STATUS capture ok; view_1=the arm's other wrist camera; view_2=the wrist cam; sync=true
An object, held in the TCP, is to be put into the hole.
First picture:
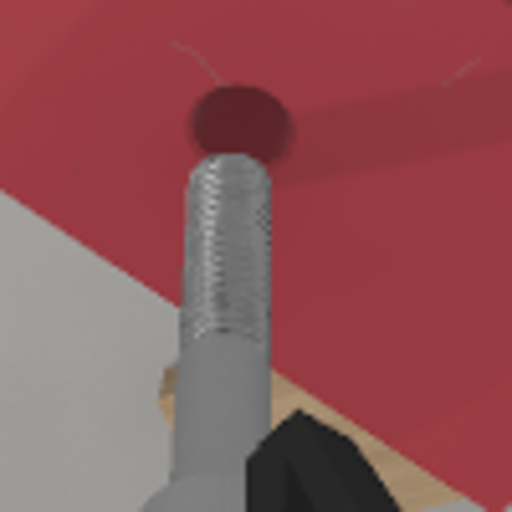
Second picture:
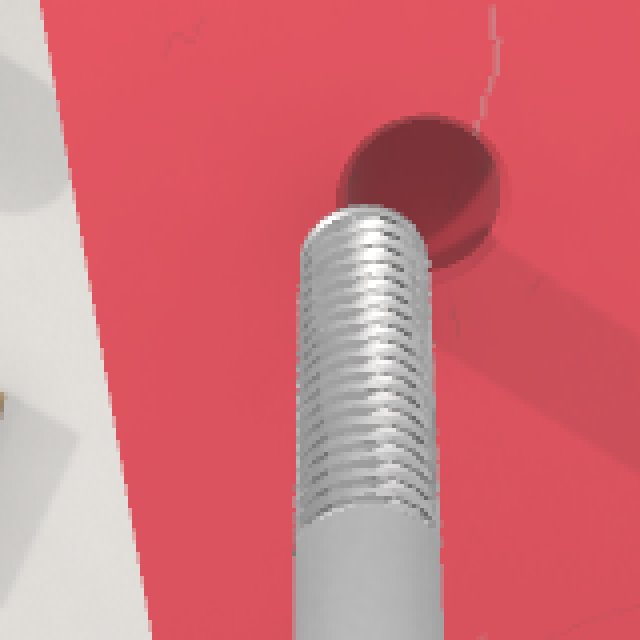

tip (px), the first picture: (230, 183)
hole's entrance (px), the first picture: (241, 131)
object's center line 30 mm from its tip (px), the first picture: (221, 431)
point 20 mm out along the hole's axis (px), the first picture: (214, 264)
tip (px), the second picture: (363, 259)
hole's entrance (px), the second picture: (423, 204)
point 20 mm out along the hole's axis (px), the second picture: (436, 407)
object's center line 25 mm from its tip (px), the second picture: (367, 578)
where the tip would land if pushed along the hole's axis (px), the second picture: (363, 234)
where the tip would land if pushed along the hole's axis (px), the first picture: (233, 165)
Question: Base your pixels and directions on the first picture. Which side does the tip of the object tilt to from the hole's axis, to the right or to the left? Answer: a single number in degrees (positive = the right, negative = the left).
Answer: -6
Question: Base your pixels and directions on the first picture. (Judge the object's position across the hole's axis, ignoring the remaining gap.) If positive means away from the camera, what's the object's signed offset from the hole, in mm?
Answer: +4.1 mm
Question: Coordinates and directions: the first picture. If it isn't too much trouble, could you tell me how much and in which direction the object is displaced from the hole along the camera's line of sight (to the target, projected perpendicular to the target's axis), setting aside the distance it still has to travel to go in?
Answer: 4.1 mm away from the camera
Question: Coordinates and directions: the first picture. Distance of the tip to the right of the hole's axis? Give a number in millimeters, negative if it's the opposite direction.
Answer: -0.1
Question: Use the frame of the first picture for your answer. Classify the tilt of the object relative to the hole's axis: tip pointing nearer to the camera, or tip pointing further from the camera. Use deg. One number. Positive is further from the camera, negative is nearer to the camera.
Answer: -4
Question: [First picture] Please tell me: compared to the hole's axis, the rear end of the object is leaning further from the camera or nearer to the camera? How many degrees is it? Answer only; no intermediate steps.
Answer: further, 4°
